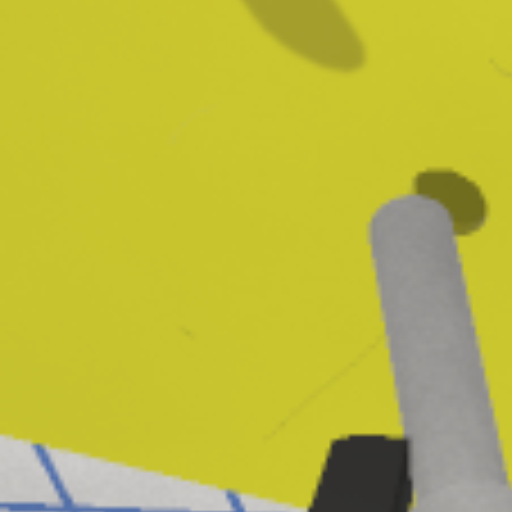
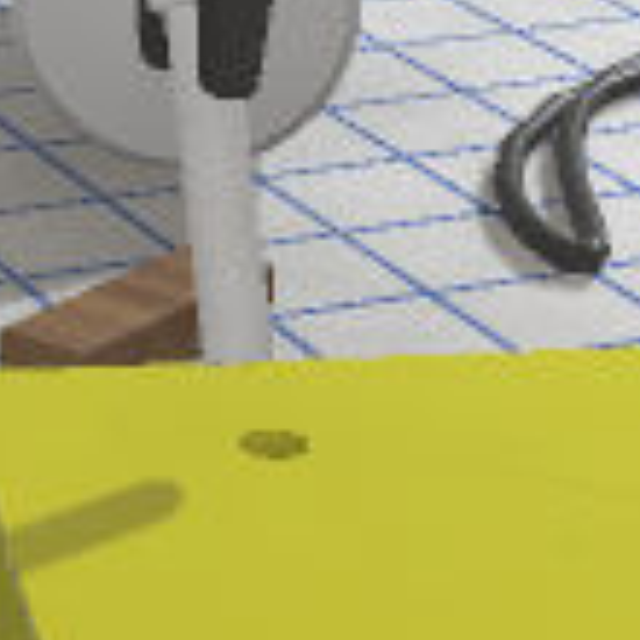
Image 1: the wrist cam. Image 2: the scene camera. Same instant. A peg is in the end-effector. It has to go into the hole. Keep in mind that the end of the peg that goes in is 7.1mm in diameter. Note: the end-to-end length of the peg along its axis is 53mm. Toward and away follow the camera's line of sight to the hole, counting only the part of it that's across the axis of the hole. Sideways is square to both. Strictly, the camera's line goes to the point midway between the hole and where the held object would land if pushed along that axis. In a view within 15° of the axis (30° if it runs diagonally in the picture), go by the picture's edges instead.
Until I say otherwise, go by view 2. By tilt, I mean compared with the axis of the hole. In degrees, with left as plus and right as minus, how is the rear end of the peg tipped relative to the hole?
+9°
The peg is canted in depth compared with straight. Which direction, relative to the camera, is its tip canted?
Toward the camera
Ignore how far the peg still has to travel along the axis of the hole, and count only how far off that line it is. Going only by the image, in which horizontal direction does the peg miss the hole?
Leftward
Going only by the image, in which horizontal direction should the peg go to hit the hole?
Rightward
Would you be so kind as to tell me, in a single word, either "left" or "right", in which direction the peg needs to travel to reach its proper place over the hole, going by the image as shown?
right
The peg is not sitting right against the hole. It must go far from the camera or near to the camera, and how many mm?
Far from the camera, by 1.5 mm.
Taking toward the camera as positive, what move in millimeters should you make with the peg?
-1.5 mm
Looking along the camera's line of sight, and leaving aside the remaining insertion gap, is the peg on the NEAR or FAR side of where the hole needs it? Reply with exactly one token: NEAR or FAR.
NEAR
